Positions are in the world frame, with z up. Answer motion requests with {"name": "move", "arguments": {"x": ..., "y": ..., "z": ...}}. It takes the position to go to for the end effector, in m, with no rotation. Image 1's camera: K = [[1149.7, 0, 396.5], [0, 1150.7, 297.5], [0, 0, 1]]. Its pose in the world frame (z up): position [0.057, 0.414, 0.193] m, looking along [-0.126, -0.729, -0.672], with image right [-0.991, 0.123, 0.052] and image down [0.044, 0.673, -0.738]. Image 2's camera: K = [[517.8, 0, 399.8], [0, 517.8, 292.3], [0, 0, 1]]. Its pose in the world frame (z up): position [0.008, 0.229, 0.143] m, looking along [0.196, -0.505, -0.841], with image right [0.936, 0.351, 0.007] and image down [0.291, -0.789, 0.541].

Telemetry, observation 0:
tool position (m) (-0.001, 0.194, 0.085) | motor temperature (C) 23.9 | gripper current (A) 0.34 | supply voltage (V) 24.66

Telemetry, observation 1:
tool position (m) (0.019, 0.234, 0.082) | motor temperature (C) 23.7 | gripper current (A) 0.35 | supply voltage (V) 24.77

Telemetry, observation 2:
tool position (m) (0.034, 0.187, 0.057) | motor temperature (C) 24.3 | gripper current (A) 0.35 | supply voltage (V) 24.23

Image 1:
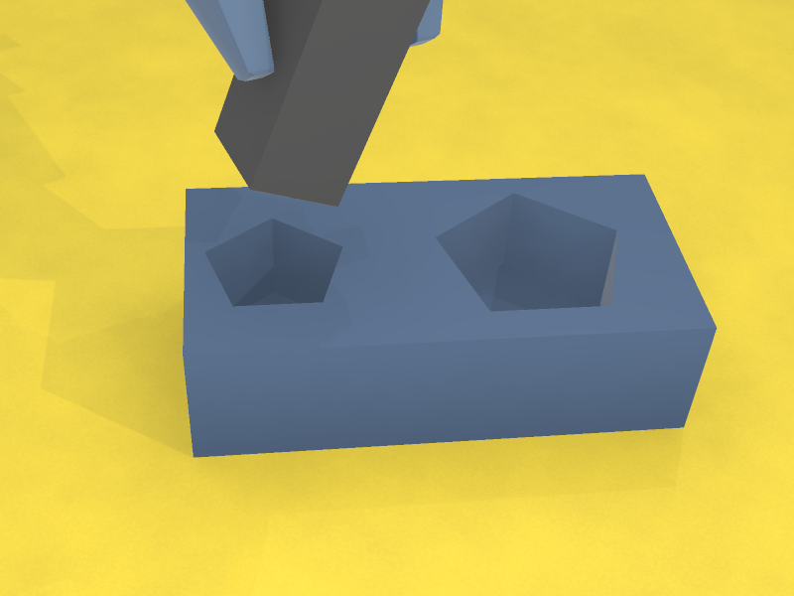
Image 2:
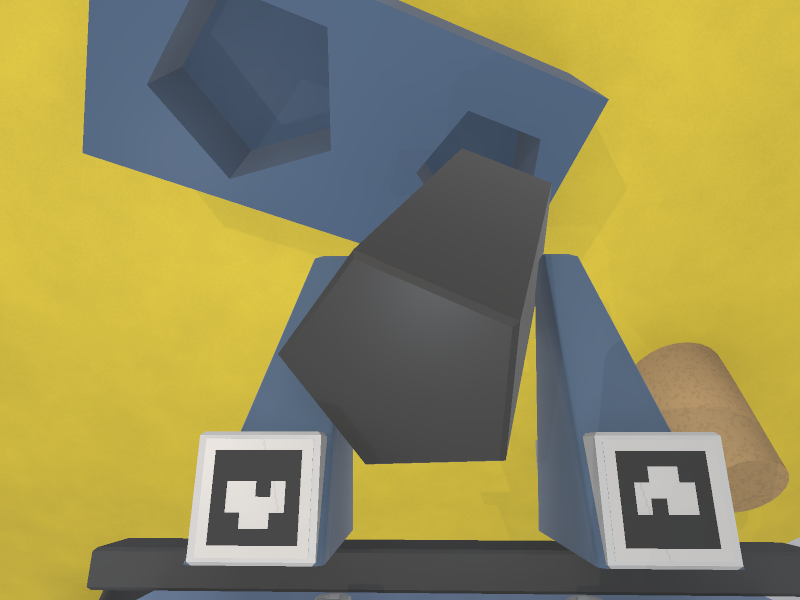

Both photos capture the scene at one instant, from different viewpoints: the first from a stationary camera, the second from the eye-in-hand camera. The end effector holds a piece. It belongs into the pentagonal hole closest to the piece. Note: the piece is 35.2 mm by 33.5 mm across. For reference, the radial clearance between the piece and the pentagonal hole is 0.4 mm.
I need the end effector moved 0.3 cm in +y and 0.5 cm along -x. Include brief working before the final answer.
Now at (0.034, 0.187, 0.057)
Move by (-0.005, 0.003, 0.000)
x: 0.034 - 0.005 = 0.029
y: 0.187 + 0.003 = 0.190
z: 0.057 + 0.000 = 0.057
Final answer: {"name": "move", "arguments": {"x": 0.029, "y": 0.190, "z": 0.057}}
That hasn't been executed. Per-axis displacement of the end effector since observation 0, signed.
(0.035, -0.007, -0.028)
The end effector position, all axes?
(0.034, 0.187, 0.057)
